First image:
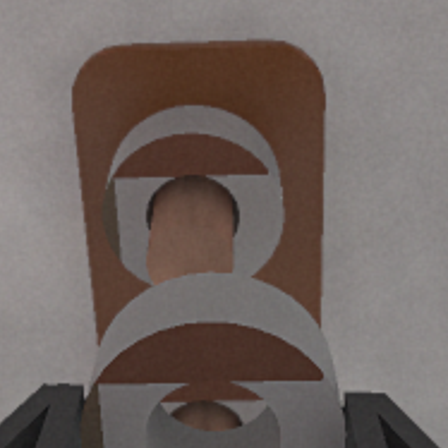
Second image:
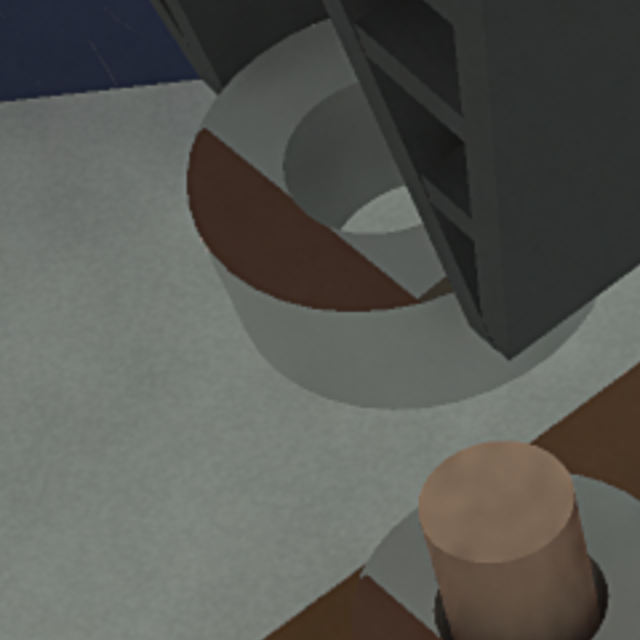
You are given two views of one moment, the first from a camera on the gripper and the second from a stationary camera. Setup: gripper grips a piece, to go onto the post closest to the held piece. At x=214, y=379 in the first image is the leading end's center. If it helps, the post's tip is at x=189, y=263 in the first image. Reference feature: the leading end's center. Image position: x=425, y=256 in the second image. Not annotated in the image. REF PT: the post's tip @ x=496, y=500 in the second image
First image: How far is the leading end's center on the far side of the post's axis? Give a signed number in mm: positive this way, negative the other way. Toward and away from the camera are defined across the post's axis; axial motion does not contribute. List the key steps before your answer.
The first image: leading end at x=214, y=379, post at x=189, y=263
The second image: leading end at x=425, y=256, post at x=496, y=500
Let g be the gap along the axis, d the offset away from the first image's camera, and s the offset to the right in the first image
s ≈ 3.9 mm
In the first image it looks 14.0 mm out along the axis: 0.51 g + 0.86 d - 0.02 s = 14.0
In the second image it looks -0.8 mm across the axis (right is positive): 0.9 d - 0.43 s = -0.8
Solving: g = 26.0 mm, d = 1.0 mm
=> 1.0
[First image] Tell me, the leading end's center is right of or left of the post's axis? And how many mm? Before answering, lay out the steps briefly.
Leading end at x=214, y=379, post at x=189, y=263
Gap along the axis ≈ 26.1 mm
Pushed straight on, it lands at x=215, y=269
Its miss has a component of 26.2 px right
Scale that way ≈ 6.79 px/mm
Offset = 26.2 / 6.79 = 3.9 mm
=> Right, 3.9 mm
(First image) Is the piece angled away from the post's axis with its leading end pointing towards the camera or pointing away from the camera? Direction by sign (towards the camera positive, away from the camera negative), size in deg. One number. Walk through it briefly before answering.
Leading end at x=214, y=379
10 mm back along its center line: x=213, y=427
If it were straight, that would be at x=213, y=434
The difference has a component of 6.6 px towards the camera
At about 6.96 px/mm, that's 6.6 / 6.96 = 0.9 mm
Its back end leans asin(0.9 / 10) = 5° that way, so its leading end points away from the camera
=> -5
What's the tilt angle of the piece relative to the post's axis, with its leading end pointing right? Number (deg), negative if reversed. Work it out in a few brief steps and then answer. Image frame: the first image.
Leading end at x=214, y=379
10 mm back along its center line: x=213, y=427
If it were straight, that would be at x=213, y=434
The difference has a component of 0.7 px left
At about 8.86 px/mm, that's 0.7 / 8.86 = 0.1 mm
Its back end leans asin(0.1 / 10) = 1° that way, so its leading end points right
=> 1
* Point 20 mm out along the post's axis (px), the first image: x=184, y=342
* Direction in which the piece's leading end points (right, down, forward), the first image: [0.02, -0.36, 0.93]
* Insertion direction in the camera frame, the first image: [0.01, -0.44, 0.90]
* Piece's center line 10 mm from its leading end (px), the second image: x=393, y=173
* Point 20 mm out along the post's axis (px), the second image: x=457, y=344
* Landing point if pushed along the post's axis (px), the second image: x=478, y=467
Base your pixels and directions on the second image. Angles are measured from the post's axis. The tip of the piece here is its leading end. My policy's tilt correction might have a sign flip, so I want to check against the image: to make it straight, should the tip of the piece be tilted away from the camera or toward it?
The tip should be tilted toward the camera.
